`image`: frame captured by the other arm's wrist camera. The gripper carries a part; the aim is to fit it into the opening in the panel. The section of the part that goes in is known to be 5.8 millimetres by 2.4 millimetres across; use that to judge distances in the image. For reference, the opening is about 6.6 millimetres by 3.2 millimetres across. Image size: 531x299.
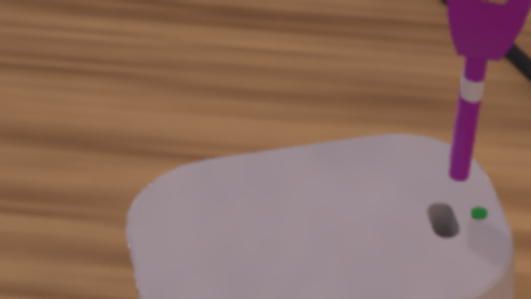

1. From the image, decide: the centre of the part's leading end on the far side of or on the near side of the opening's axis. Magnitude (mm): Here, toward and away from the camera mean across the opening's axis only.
far side, 0.3 mm
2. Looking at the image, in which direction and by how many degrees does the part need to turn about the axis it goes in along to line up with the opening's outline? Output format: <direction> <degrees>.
counterclockwise 16
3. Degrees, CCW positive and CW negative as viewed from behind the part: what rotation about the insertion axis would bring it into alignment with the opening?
16°
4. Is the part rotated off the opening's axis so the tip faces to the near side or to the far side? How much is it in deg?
near side, 4°
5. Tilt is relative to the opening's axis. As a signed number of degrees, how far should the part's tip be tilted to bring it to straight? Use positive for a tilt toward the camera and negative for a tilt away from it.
-4°
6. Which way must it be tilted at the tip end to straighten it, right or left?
right
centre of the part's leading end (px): [459, 168]
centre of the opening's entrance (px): [443, 220]
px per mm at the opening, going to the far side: 5.4
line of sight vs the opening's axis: 51°
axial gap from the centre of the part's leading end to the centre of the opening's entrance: 7.4 mm
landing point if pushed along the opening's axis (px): [459, 218]
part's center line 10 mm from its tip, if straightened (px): [458, 95]
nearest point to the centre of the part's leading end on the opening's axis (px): [442, 169]
